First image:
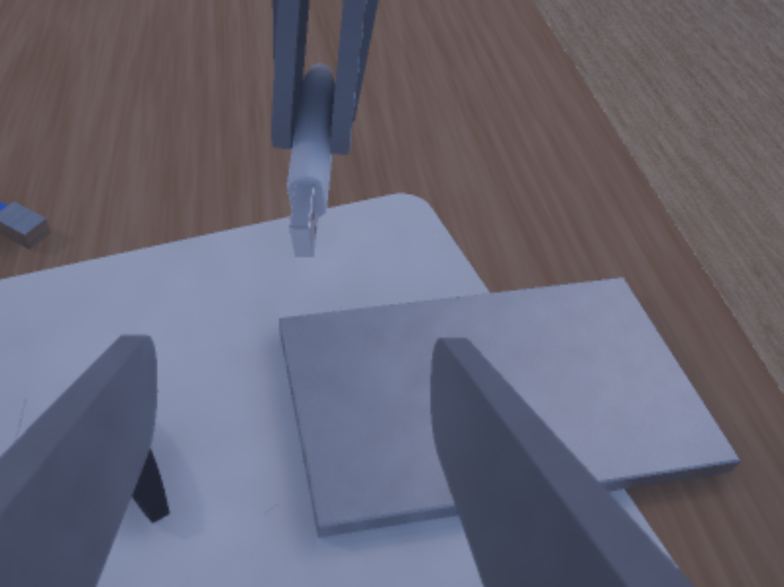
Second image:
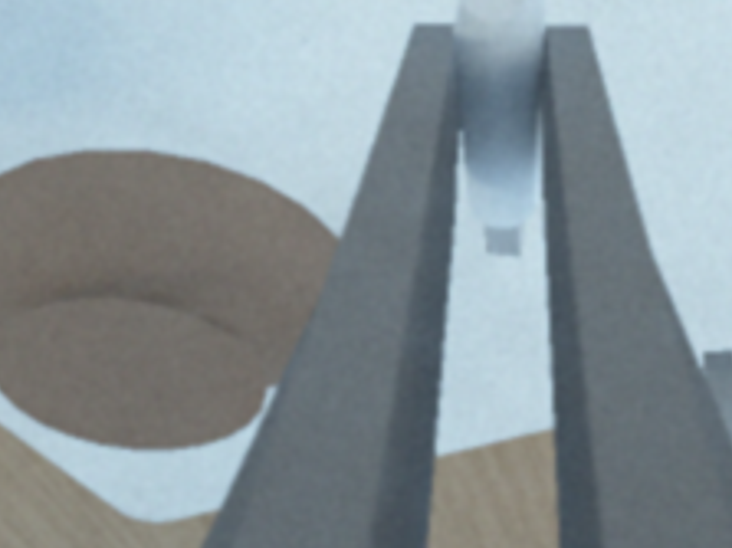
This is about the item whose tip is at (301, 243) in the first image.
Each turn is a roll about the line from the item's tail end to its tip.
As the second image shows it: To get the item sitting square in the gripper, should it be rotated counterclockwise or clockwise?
counterclockwise
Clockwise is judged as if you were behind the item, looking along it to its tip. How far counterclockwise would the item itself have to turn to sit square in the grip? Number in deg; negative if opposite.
6
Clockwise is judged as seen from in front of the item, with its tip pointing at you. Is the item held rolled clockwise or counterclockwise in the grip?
counterclockwise
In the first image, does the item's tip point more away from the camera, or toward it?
toward
